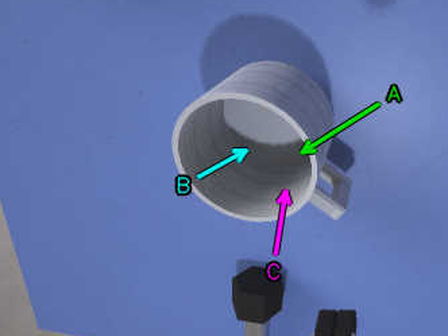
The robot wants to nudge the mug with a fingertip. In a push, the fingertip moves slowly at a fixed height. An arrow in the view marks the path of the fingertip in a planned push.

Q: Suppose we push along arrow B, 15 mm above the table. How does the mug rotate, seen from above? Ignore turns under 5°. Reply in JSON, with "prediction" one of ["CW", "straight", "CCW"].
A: {"prediction": "straight"}
